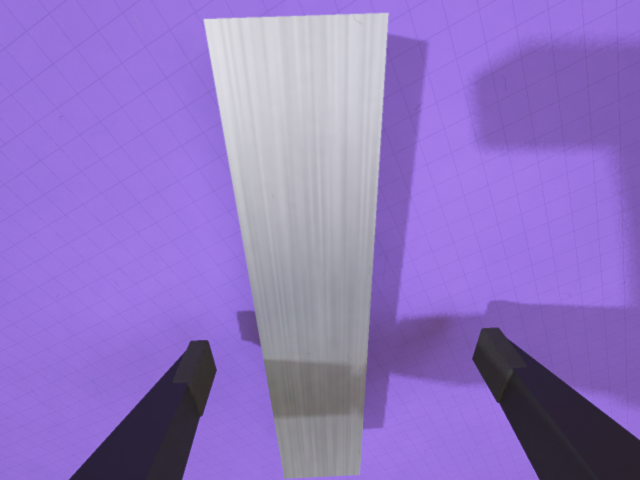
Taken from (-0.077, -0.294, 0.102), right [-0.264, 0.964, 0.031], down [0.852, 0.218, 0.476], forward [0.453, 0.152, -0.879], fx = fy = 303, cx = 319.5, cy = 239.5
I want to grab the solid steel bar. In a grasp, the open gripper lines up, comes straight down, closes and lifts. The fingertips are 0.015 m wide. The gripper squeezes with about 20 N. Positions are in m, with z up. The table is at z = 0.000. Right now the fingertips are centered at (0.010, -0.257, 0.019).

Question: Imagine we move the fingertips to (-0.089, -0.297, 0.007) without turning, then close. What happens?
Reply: It swings in the fingers, since they grip too far from its center of mass.

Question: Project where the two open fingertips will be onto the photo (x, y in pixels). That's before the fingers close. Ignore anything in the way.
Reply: (107, 27) and (508, 16)

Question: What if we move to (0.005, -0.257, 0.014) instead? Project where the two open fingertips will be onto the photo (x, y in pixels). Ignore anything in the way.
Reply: (219, 336) and (478, 325)

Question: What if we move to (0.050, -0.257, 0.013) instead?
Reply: (208, 402) and (428, 392)
